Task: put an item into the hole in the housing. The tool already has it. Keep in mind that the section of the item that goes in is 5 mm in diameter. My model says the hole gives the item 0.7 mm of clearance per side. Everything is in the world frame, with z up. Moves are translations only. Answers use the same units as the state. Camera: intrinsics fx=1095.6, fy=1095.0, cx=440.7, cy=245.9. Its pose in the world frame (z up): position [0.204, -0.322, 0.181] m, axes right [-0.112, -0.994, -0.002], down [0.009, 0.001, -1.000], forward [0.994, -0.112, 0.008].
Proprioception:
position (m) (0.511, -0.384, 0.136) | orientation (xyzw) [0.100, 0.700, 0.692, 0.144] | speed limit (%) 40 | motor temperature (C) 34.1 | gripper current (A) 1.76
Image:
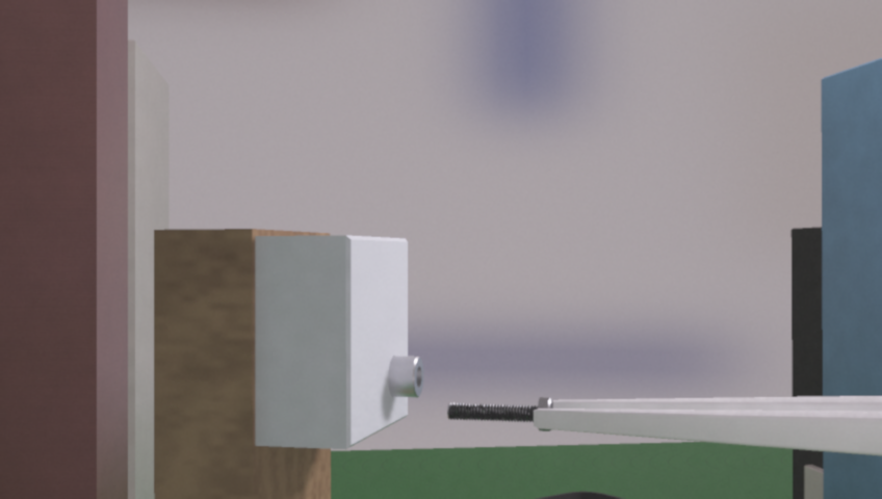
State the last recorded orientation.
[0.100, 0.700, 0.692, 0.144]
